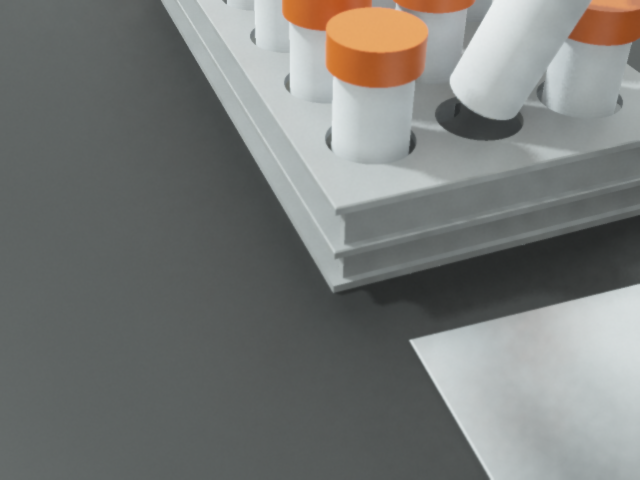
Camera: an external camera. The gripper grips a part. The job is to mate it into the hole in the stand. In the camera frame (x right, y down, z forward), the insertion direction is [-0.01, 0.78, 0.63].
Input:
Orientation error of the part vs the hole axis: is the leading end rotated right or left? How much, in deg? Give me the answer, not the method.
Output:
left, 21°

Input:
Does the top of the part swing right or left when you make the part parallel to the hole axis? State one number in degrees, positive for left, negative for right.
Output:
21

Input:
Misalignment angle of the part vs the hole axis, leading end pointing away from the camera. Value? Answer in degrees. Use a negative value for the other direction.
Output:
1
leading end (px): (482, 97)
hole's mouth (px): (479, 117)
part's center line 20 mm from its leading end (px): (517, 39)
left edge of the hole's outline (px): (435, 111)
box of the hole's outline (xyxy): [435, 95, 523, 140]
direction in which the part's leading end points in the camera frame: [-0.35, 0.66, 0.66]
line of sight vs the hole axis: 60°
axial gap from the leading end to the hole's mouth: 6.0 mm
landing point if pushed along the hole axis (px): (479, 115)
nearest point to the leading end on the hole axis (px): (481, 98)
